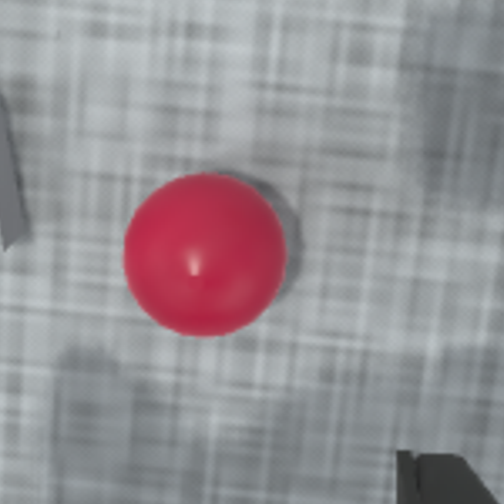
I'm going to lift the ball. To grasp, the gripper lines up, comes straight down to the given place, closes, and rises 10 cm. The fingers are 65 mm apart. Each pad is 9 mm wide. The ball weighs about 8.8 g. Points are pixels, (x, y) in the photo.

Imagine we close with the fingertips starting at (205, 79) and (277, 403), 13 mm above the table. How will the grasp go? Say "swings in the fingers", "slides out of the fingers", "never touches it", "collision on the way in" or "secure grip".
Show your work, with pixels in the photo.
Way in: clear.
The fingers overlap it by 18 mm from their tips.
Width at the pads: 29 mm
Once gripped, the pads press on it about 20° from head-on.
Weight: about 8.8 g
Center of mass: (205, 254), 7 mm horizontally from the middle of where it's gripped
The pads can hold that.
Answer: secure grip
